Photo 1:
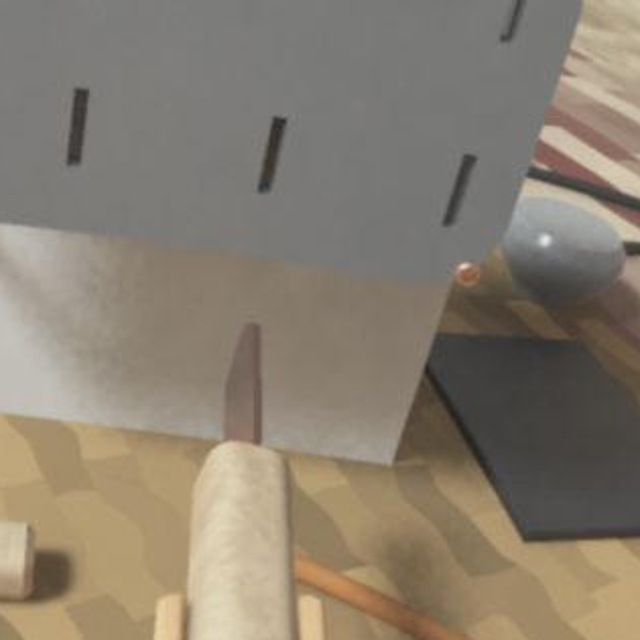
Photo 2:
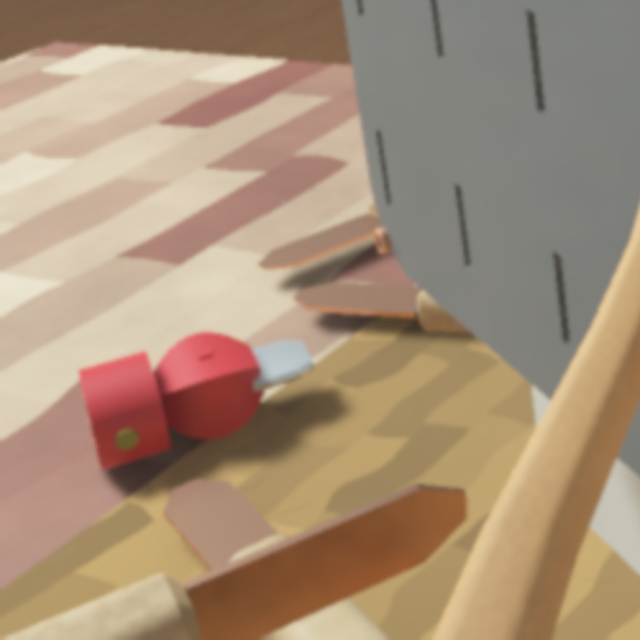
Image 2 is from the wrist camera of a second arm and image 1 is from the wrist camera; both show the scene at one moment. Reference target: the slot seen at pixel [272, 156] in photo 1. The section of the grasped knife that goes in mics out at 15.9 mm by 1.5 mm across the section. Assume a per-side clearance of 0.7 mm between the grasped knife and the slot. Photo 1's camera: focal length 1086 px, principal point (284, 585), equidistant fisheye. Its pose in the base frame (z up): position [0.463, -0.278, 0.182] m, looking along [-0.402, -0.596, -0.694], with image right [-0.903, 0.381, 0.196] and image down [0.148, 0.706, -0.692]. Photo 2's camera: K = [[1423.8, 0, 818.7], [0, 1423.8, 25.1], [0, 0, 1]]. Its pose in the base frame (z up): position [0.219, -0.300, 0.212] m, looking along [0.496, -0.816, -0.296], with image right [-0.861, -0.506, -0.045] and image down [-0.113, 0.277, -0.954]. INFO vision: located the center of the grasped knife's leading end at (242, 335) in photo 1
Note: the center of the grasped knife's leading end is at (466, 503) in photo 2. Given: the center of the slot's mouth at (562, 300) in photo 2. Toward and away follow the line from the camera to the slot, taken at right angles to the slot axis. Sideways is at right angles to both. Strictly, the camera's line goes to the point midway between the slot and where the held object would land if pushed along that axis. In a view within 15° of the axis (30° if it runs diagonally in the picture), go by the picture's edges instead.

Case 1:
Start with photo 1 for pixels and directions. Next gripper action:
Roll the grasped knife 10.0° anticlockwise, as seen from its rear end. Move the grasped knife 0.006 m to the right and 0.030 m toward the viewer. Then guide it straight in.
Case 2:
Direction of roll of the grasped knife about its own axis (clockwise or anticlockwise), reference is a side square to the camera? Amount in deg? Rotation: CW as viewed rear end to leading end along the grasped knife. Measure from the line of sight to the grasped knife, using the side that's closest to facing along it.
clockwise, 19.4°
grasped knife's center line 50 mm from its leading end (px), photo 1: (241, 499)
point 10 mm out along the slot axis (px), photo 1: (272, 176)
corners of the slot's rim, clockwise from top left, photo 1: (273, 116), (287, 118), (271, 195), (256, 193)
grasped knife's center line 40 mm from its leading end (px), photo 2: (218, 612)
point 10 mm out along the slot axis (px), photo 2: (507, 320)
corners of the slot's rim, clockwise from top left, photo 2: (552, 250), (561, 256), (571, 349), (562, 342)
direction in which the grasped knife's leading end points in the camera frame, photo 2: [0.79, -0.22, 0.58]
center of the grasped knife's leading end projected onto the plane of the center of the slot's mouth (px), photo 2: (577, 454)
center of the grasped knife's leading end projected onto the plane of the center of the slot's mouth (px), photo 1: (243, 283)
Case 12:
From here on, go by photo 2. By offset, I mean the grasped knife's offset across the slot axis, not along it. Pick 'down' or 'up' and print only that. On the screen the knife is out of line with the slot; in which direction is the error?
down
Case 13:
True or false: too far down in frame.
True
